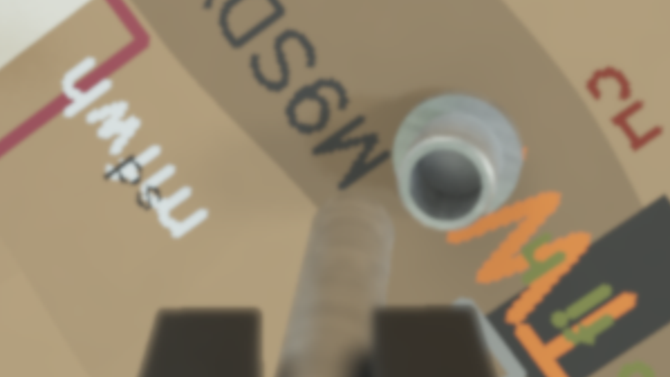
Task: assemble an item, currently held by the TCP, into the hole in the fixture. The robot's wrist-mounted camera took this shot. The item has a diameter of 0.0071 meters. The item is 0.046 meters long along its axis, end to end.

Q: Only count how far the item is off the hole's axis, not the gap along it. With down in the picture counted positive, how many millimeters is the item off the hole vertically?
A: -6 mm
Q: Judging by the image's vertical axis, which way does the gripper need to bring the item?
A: Down
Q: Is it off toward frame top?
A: Yes
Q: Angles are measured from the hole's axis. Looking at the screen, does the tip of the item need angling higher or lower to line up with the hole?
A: Lower
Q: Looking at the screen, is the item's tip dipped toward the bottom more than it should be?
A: No
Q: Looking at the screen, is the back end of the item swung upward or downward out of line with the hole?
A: downward
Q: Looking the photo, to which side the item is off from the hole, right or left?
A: Left
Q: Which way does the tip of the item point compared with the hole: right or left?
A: Left
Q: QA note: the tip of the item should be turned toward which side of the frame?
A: Right
